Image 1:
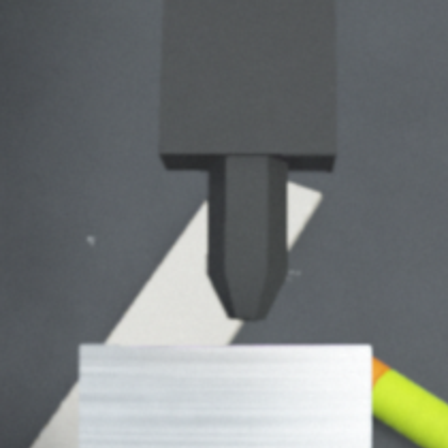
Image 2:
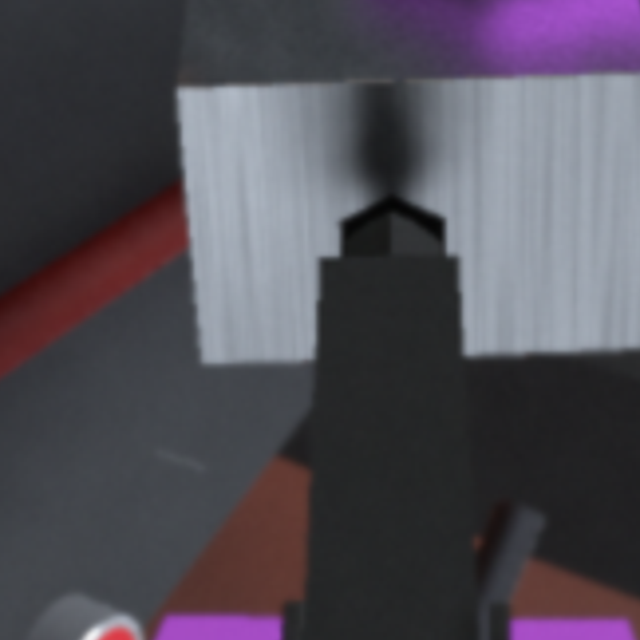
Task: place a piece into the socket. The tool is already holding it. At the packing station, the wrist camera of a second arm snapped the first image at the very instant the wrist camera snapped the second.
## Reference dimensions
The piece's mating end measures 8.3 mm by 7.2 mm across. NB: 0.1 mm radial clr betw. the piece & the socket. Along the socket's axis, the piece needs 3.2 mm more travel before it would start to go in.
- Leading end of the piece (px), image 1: (246, 319)
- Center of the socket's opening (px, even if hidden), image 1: (215, 350)
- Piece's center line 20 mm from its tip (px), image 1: (248, 127)
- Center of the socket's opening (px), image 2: (392, 245)
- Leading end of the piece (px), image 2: (391, 234)
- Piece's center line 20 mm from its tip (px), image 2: (392, 403)
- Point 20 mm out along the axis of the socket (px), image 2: (401, 411)
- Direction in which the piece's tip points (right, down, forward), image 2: [-0.02, -0.50, 0.87]
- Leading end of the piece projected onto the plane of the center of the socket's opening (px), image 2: (390, 210)
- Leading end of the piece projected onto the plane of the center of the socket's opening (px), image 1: (246, 350)

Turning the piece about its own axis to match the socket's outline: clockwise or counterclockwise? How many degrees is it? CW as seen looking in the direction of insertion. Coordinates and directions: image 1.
0.0 degrees

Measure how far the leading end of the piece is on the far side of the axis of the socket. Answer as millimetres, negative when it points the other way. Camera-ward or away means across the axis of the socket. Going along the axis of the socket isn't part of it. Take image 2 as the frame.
-3
